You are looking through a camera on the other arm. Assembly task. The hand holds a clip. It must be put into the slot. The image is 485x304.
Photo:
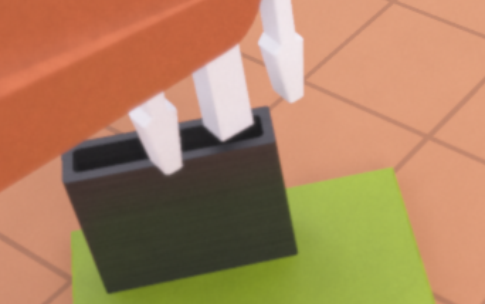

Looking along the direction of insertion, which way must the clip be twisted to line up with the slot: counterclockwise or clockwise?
clockwise
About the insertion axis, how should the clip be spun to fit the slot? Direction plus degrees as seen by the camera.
CW 29°
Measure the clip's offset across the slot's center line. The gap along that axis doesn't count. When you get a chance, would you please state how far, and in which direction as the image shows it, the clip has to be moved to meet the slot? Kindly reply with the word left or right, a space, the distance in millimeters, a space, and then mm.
left 12 mm
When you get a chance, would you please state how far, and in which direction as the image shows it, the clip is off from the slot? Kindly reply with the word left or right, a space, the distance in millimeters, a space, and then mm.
right 12 mm
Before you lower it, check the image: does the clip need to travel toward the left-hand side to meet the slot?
Yes
